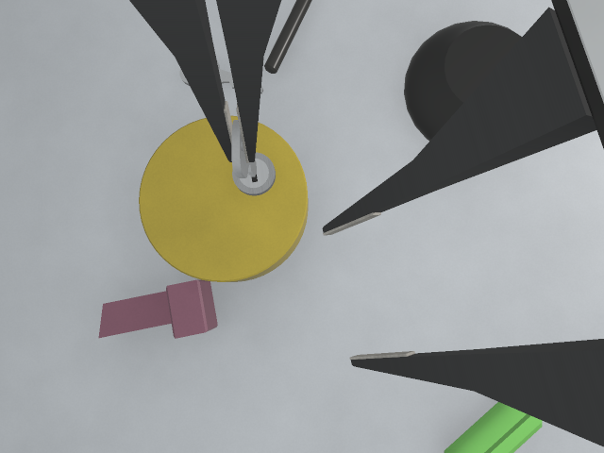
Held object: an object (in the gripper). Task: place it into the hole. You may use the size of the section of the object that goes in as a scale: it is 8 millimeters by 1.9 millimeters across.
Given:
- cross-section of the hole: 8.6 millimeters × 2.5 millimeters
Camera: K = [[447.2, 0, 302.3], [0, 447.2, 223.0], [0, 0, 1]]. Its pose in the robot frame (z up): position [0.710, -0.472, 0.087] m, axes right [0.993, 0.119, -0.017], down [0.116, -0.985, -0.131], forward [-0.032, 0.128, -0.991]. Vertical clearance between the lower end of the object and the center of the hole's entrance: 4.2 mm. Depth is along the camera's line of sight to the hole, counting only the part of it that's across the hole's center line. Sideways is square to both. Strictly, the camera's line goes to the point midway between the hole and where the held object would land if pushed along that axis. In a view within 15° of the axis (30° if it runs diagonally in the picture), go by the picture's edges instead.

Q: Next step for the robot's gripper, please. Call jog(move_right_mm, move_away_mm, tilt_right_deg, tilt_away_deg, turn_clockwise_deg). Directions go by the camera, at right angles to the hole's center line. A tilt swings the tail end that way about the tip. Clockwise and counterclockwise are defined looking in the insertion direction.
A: jog(-0.8, 0.7, 2, 1, -9)

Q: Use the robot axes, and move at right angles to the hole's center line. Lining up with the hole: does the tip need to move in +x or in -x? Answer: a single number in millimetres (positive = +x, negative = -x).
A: -1

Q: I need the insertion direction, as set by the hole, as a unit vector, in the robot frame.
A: [0.00, 0.00, -1.00]

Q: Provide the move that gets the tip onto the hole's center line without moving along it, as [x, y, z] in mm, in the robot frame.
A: [-1.0, 0.2, 0.0]

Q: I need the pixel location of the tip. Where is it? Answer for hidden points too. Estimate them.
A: (254, 171)

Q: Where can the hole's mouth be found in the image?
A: (253, 173)

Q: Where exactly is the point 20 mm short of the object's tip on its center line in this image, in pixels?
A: (247, 160)

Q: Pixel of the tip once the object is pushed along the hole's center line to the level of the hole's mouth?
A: (255, 173)
